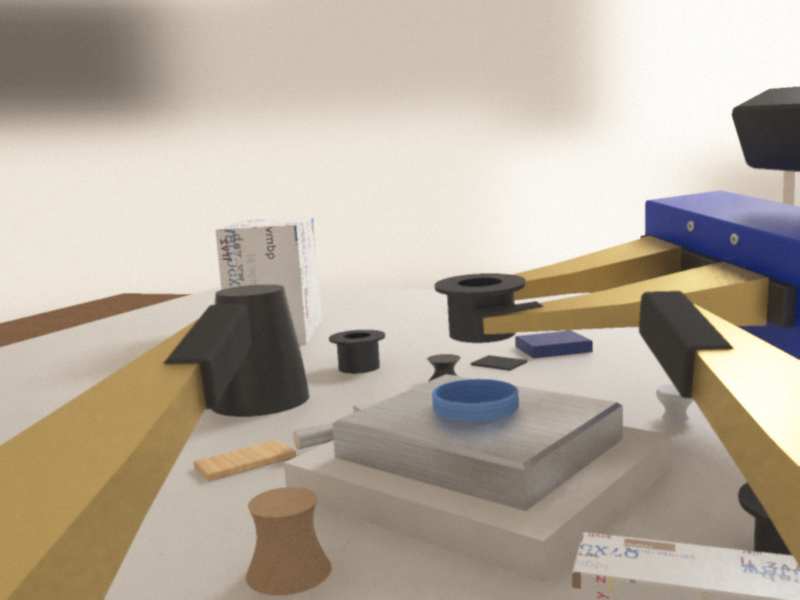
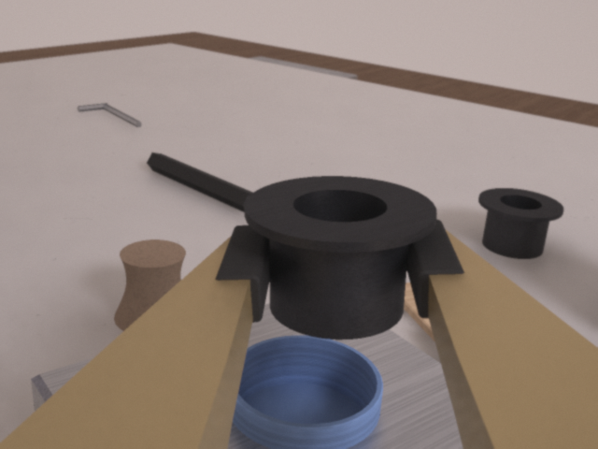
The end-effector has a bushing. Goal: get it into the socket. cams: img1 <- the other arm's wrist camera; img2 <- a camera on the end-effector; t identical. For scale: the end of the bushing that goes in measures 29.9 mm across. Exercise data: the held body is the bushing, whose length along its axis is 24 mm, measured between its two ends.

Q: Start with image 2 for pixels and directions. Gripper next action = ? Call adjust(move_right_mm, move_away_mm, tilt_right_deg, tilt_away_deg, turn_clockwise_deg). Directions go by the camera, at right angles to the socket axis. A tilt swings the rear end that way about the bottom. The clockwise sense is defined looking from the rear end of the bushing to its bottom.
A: adjust(-5.9, 6.0, 3, -1, 0)
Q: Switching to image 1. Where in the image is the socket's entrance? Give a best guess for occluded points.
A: (474, 390)
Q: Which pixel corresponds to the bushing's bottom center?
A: (482, 333)
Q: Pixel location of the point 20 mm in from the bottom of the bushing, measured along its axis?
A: (480, 290)
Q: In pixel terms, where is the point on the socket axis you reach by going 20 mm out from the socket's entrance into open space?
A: (473, 346)
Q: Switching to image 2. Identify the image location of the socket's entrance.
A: (305, 376)
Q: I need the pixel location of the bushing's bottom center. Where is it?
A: (336, 304)
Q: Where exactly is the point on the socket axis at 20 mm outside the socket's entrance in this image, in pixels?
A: (310, 305)
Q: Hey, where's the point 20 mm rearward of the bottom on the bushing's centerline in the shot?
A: (339, 221)
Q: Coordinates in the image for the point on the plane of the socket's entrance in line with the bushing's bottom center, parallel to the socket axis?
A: (328, 393)
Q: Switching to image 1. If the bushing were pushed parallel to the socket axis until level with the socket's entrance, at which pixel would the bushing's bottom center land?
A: (484, 385)
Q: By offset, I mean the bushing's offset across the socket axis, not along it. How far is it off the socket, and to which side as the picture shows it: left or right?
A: 4.3 mm to the right
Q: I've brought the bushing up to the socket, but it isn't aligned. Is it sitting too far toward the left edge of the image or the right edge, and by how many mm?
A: The right edge, 4.3 mm
